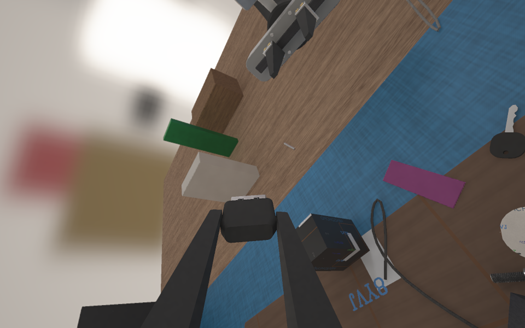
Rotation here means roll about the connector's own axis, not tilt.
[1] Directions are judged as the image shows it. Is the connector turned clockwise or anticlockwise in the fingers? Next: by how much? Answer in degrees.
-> 6° anticlockwise
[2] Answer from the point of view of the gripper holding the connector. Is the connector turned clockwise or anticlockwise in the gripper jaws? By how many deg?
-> 6° anticlockwise
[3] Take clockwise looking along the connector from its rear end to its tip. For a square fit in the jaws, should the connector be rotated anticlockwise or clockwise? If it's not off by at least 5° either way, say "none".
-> clockwise
